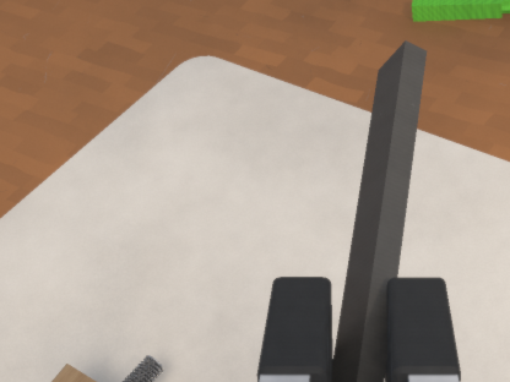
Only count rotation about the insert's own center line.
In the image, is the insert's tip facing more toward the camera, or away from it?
away

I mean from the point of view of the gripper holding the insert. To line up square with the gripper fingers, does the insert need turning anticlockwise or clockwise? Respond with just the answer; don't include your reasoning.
anticlockwise

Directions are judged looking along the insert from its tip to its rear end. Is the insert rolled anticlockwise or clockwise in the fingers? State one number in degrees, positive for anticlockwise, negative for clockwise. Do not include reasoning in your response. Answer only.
28
